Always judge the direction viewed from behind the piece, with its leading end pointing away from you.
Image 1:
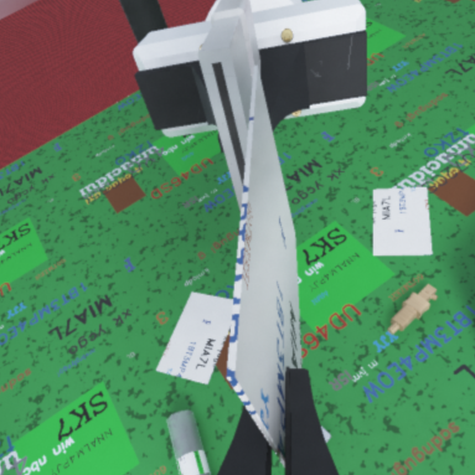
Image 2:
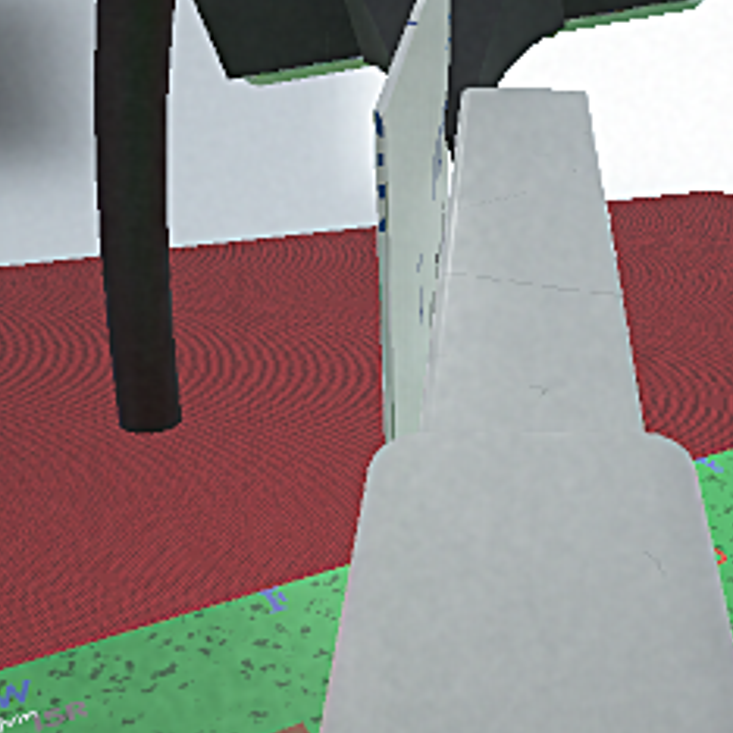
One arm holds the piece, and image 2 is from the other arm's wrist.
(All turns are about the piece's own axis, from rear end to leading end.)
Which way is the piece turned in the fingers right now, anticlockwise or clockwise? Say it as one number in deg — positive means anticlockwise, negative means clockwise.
13
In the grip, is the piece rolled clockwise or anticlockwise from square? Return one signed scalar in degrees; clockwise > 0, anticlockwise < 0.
-13
